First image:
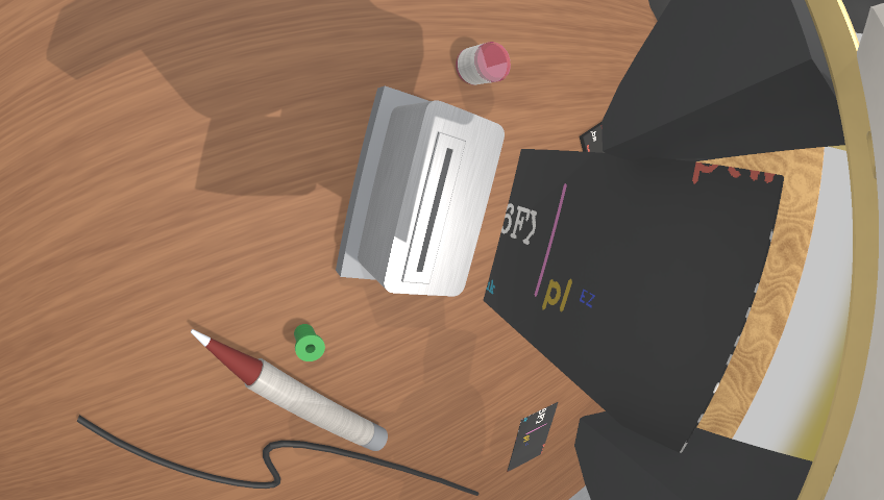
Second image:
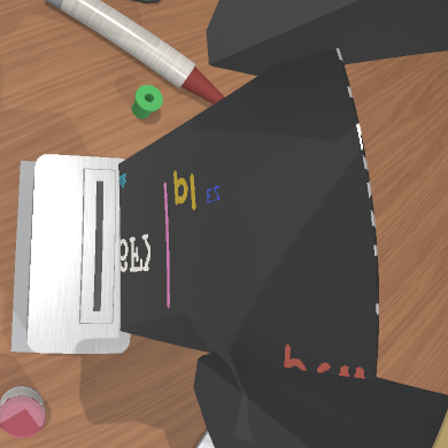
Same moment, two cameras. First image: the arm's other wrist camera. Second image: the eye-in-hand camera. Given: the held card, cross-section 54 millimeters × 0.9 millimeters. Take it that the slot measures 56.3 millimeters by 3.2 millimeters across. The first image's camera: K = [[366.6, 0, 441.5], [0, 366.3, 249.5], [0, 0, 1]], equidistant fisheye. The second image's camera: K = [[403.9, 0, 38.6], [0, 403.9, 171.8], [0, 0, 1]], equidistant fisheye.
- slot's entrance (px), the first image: (434, 211)
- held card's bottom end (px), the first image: (503, 226)
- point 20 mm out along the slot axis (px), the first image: (459, 220)
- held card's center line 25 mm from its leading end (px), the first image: (544, 244)
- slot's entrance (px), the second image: (98, 245)
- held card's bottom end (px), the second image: (121, 246)
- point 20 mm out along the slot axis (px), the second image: (108, 241)
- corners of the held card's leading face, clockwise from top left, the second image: (118, 168), (120, 168), (122, 326), (120, 326)
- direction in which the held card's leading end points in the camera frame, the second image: [-0.25, 0.24, 0.94]
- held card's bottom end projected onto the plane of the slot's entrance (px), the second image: (96, 253)
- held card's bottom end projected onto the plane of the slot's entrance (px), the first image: (438, 203)
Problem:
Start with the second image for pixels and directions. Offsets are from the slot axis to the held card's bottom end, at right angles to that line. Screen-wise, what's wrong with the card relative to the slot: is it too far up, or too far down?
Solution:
It's too far down on the screen.
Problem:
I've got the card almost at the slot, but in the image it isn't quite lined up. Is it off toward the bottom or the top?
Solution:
bottom
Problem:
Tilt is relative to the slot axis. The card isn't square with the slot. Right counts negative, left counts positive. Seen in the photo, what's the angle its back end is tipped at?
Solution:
-12°
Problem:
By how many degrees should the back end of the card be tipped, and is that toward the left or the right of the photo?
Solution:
12°, toward the left.
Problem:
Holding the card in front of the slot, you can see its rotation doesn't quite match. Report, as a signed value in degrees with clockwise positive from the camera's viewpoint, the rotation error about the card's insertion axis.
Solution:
-2 degrees
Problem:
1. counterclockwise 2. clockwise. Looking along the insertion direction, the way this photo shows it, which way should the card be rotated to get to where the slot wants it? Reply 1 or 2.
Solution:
2
